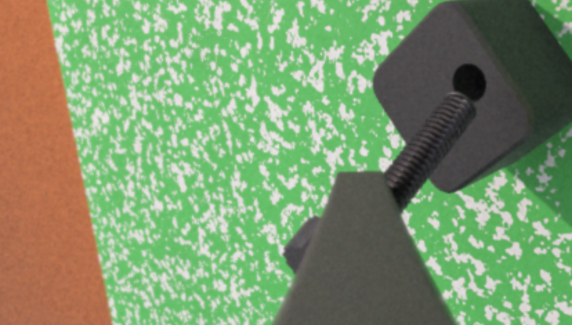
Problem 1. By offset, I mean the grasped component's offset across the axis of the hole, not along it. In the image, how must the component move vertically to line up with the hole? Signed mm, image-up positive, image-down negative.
+5 mm
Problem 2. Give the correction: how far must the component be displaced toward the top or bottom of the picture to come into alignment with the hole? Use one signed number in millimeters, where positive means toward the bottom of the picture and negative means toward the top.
-5 mm
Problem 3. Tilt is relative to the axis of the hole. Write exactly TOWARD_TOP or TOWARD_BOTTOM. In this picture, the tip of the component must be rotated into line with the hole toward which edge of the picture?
TOWARD_BOTTOM
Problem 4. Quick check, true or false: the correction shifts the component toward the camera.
False
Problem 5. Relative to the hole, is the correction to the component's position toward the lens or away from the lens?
Away from the lens
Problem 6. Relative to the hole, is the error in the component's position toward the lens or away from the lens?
Toward the lens
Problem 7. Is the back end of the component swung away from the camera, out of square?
Yes
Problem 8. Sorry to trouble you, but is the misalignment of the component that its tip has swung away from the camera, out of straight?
No
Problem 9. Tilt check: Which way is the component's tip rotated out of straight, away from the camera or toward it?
The tip is rotated 13° toward the camera.
